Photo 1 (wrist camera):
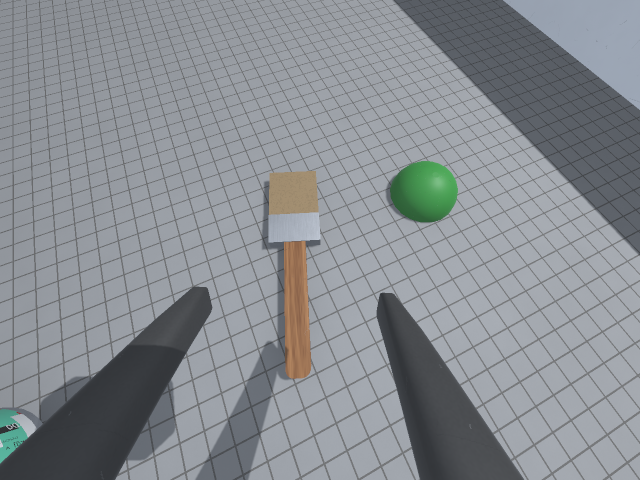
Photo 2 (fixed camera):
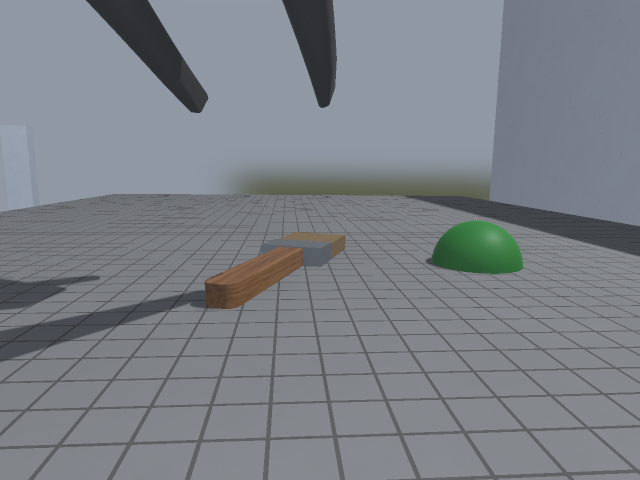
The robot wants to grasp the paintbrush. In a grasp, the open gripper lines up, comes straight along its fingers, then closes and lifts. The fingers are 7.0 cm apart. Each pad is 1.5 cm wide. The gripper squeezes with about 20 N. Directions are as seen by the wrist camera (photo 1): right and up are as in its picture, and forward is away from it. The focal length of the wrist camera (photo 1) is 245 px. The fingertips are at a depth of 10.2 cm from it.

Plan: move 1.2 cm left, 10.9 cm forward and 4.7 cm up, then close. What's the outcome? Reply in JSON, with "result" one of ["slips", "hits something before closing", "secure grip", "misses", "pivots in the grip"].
{"result": "secure grip"}

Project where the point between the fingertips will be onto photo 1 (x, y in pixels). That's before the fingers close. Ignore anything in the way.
(293, 215)

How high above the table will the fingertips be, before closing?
1.6 cm

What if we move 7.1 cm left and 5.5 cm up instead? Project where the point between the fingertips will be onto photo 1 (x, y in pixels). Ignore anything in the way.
(124, 168)

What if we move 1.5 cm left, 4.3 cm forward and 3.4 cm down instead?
(276, 340)
